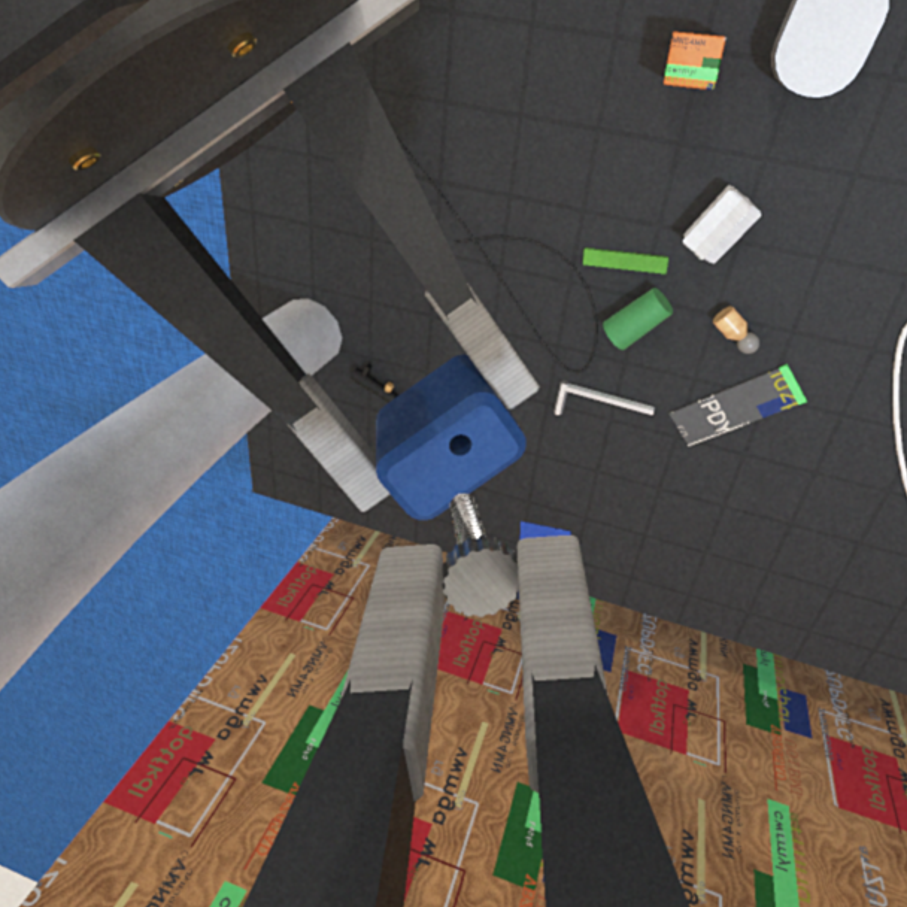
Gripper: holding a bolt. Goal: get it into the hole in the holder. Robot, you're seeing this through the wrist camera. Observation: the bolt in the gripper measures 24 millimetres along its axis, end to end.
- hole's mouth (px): (460, 445)
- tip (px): (462, 504)
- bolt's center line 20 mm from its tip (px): (478, 567)
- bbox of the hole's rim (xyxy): [448, 434, 471, 455]
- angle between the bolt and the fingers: 11°
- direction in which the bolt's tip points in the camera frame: [-0.20, -0.32, 0.93]
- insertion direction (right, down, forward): [-0.20, -0.32, 0.93]
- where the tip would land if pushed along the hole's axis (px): (447, 446)
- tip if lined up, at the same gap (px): (478, 502)
